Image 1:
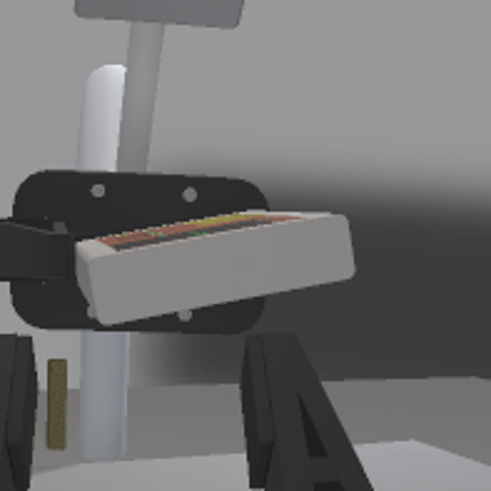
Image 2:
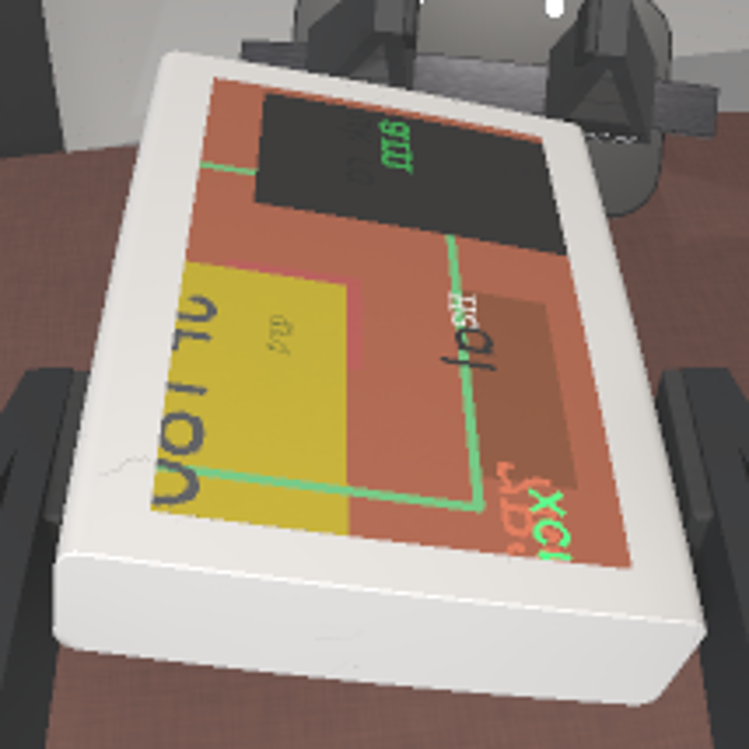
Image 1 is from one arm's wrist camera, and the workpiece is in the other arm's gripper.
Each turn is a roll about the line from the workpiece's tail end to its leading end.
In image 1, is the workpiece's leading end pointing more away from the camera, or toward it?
toward
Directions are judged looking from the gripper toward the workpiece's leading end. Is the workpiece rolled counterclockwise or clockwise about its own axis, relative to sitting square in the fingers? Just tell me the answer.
clockwise
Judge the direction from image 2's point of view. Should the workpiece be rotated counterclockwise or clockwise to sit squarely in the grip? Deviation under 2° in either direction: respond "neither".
counterclockwise
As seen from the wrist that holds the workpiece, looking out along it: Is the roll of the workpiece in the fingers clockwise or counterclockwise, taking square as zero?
clockwise
